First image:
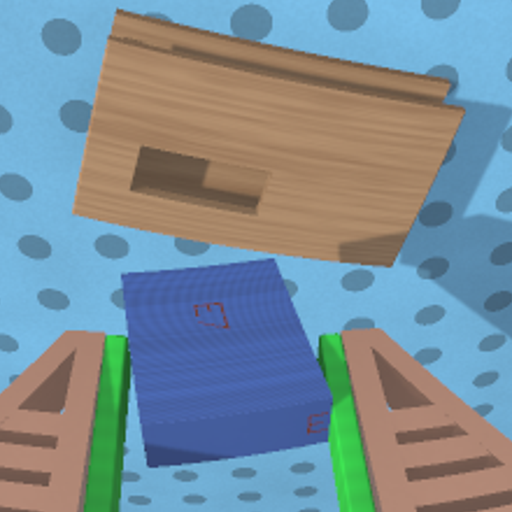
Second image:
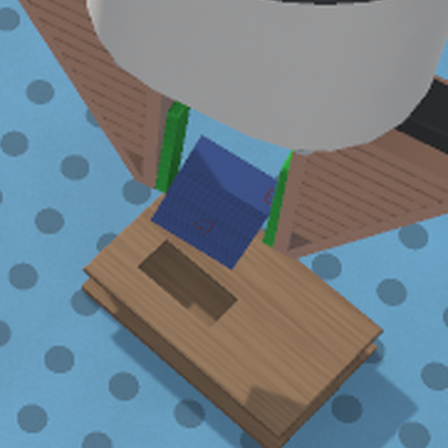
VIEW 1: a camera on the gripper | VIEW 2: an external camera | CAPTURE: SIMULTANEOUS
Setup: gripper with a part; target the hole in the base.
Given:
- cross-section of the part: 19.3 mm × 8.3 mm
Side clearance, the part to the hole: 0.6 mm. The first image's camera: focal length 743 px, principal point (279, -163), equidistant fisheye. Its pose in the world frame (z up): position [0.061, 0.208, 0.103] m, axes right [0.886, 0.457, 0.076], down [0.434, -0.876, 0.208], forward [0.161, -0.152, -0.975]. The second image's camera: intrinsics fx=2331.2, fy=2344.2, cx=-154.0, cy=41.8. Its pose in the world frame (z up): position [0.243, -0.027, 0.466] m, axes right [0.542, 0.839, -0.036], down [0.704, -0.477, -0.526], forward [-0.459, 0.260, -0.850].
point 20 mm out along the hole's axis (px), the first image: (198, 272)
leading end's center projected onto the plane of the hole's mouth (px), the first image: (201, 179)
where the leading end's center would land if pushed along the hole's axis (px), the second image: (189, 281)
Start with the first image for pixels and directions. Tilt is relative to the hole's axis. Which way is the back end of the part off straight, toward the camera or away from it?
Toward the camera, by 5°.
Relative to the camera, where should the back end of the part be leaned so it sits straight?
Away from the camera
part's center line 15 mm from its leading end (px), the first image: (221, 372)
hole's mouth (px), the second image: (187, 283)
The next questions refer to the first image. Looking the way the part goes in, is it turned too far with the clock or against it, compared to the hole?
Against it
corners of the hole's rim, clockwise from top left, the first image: (140, 145), (273, 171), (257, 216), (129, 191)
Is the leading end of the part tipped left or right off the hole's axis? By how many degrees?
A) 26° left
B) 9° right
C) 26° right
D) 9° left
D
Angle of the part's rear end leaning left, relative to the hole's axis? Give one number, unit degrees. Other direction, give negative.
-9
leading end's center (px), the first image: (199, 290)
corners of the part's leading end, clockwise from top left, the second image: (168, 191), (249, 240), (231, 270), (150, 220)
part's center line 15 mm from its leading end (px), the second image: (220, 197)
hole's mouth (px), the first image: (200, 182)
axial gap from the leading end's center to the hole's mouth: 23.8 mm
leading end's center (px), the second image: (199, 230)
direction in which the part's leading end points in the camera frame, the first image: [-0.24, -0.12, 0.96]
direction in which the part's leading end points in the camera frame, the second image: [-0.15, 0.51, 0.85]
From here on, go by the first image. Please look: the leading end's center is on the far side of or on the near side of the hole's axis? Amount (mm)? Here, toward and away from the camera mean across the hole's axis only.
0.6 mm to the near side
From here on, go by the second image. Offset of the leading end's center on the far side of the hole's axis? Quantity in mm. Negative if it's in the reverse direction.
0.5
